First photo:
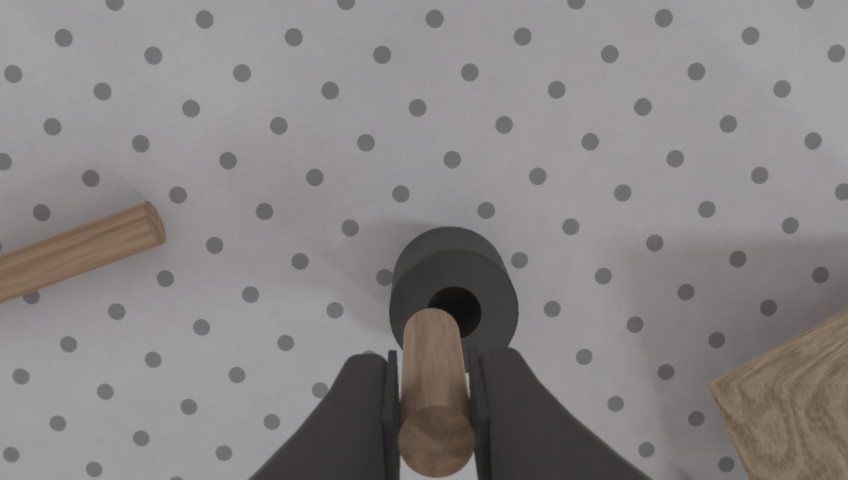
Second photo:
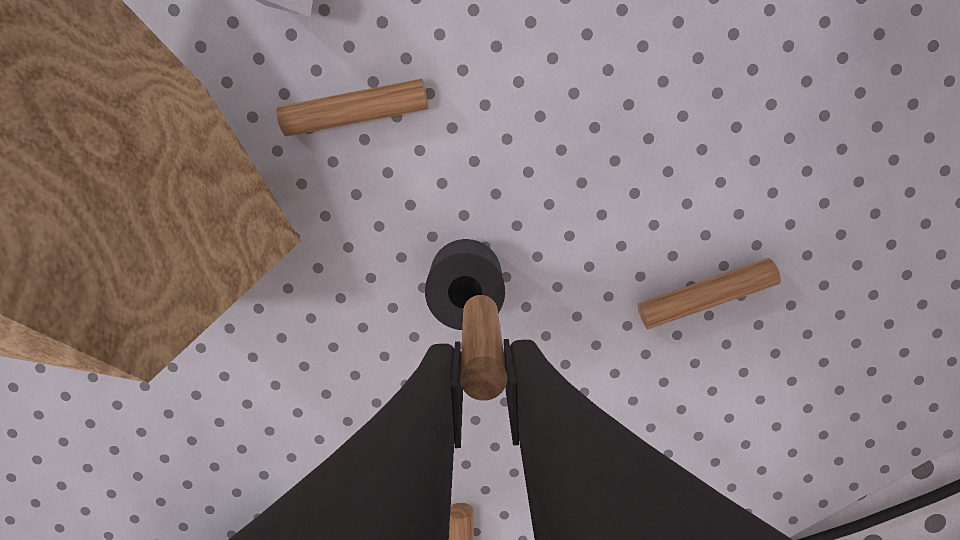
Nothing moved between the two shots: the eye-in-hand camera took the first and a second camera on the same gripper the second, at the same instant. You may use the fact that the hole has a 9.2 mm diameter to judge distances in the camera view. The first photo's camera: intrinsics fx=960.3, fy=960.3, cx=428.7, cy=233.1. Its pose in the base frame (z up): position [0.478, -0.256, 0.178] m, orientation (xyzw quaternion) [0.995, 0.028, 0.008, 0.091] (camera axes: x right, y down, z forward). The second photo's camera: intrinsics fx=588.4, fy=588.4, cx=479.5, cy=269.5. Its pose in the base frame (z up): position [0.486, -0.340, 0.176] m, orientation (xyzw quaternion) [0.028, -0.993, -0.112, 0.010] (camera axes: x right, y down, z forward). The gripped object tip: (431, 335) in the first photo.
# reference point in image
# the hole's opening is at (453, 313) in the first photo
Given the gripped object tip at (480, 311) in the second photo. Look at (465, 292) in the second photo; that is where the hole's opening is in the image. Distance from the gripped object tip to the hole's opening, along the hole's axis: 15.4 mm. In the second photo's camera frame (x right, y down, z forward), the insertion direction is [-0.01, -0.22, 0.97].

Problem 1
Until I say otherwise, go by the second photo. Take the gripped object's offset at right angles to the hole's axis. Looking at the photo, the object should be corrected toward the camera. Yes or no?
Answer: Yes
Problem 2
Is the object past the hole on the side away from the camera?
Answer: Yes
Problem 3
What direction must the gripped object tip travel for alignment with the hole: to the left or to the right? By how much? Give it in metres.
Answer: Left, 0.0040 m
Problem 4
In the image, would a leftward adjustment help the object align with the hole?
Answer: Yes
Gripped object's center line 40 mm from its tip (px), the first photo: (436, 438)
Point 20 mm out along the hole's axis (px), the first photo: (458, 348)
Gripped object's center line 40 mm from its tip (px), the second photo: (483, 376)
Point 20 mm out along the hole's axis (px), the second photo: (464, 314)
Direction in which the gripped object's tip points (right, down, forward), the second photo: [-0.01, -0.22, 0.97]
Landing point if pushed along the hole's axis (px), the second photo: (479, 295)
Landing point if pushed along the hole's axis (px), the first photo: (430, 309)
